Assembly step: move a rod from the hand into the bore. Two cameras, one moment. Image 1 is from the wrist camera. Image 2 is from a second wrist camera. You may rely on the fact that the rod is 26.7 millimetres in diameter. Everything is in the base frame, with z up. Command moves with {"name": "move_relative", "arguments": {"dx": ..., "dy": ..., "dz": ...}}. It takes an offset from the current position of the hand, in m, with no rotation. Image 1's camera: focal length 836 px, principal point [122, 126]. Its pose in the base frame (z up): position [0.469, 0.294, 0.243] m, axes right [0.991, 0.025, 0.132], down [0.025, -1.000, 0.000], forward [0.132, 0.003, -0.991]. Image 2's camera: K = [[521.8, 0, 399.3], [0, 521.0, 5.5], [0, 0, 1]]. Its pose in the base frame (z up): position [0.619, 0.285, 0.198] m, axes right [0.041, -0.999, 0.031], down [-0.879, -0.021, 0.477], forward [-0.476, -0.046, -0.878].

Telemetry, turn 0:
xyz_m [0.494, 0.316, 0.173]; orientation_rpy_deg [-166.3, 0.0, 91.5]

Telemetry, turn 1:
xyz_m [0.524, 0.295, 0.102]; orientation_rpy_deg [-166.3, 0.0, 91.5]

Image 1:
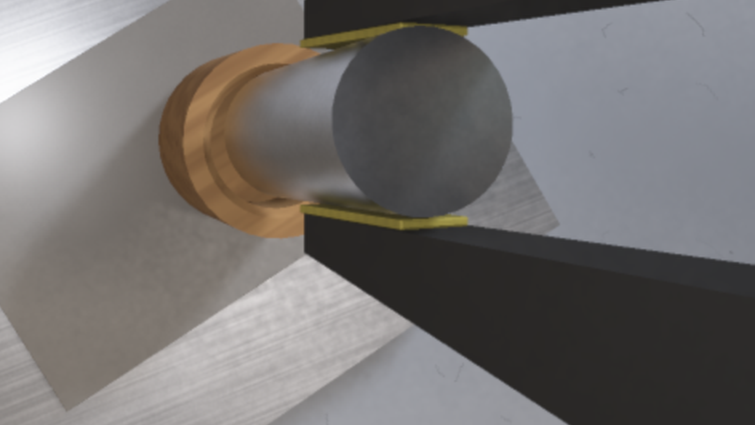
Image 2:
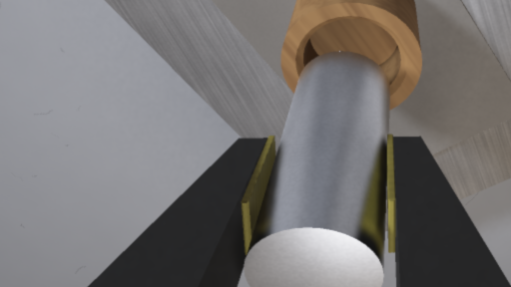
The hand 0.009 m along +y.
{"name": "move_relative", "arguments": {"dx": 0.000, "dy": 0.009, "dz": 0.000}}

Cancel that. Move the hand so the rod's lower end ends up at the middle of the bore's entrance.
{"name": "move_relative", "arguments": {"dx": 0.002, "dy": -0.002, "dz": -0.010}}

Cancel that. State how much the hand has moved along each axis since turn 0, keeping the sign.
[0.030, -0.021, -0.071]

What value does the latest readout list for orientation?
[-166.3, 0.0, 91.5]
